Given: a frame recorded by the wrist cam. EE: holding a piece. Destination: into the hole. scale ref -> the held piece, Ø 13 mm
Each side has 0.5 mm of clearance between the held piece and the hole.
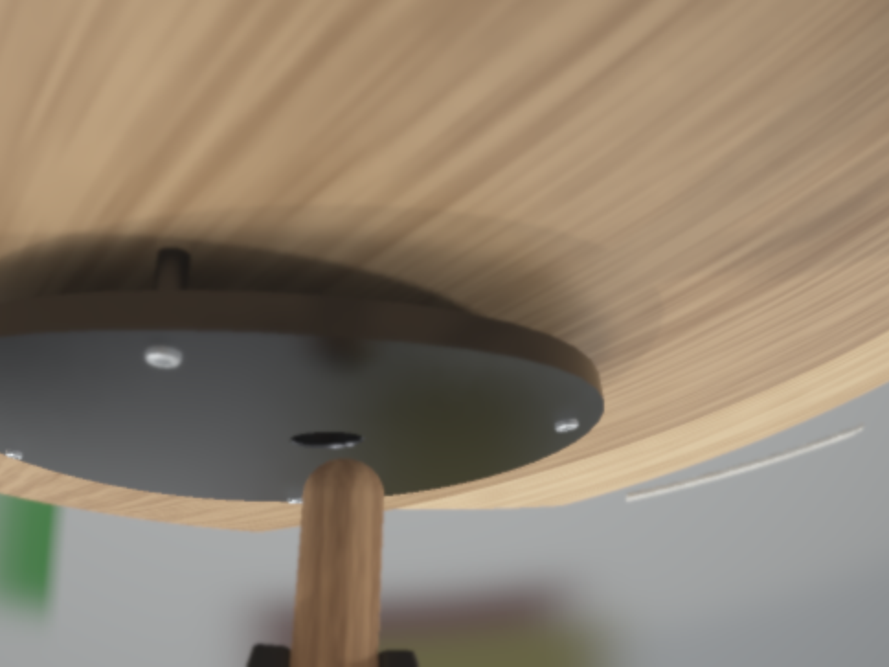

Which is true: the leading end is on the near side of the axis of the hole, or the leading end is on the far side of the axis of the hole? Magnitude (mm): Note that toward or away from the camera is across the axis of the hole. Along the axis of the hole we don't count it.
near side, 21.5 mm

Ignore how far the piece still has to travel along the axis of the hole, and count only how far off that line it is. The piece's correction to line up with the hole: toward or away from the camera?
Away

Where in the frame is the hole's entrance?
(326, 440)

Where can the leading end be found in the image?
(345, 459)

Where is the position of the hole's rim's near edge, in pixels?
(325, 432)

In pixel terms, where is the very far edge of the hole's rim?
(326, 447)

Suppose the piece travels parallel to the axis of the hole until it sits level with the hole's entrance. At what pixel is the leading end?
(344, 411)
